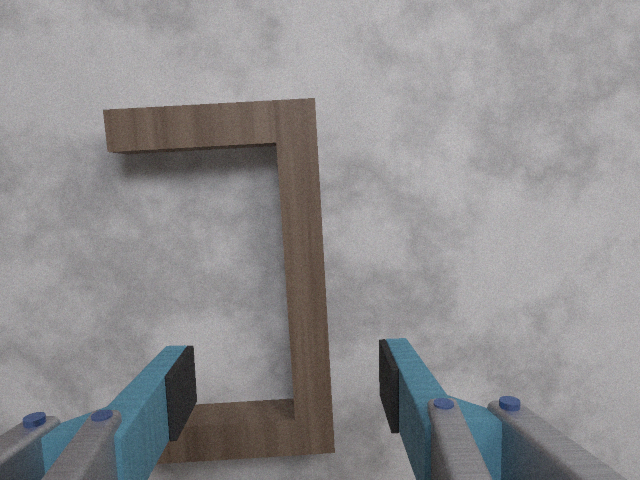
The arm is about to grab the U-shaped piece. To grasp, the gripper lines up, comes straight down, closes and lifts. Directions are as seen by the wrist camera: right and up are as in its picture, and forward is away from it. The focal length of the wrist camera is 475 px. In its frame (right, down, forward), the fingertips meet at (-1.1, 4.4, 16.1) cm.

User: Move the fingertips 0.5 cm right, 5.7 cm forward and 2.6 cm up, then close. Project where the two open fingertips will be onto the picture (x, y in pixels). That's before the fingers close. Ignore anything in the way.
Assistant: (238, 281) and (373, 277)

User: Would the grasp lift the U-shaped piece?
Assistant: Yes
